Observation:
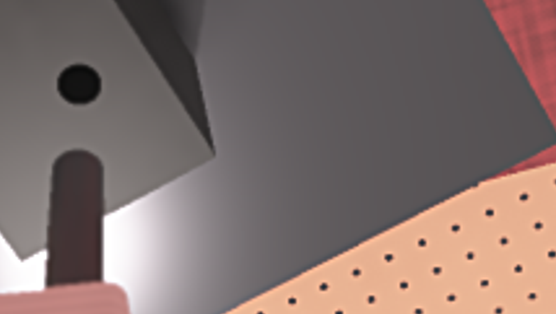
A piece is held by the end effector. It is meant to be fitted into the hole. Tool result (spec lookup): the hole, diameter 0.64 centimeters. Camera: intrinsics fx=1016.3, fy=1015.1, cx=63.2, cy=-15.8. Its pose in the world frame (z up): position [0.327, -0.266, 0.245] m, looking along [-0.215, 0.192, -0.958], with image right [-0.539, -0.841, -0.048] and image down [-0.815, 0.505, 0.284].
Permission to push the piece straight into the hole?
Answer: No. Tilt the piece's back end 6° toward the camera, pivoting on its leading end. Shift the piece 0.7 mm left and 2.1 mm away from the camera. Then slide it straight in.
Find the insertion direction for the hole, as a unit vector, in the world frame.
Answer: [0.00, 0.00, -1.00]
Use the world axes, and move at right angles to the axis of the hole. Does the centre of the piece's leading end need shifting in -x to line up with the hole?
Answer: Yes
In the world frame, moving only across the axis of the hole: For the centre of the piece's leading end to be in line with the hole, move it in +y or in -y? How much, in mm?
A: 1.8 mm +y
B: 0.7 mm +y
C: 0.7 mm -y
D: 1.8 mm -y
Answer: A
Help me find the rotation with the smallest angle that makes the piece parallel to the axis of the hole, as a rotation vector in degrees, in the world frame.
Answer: [2, 5, 0]
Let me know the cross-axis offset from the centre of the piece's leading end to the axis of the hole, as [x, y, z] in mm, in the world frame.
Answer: [-1.2, 1.8, 0.0]
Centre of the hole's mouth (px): [79, 84]
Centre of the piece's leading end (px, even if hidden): [78, 168]
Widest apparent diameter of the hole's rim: 45 px
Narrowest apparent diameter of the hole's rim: 42 px
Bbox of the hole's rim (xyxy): [56, 63, 101, 105]
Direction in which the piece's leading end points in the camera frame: [0.03, -0.38, 0.92]
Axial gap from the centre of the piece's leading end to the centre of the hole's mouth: 30.2 mm
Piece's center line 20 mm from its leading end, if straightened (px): [70, 265]
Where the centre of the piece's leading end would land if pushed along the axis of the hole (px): [85, 71]
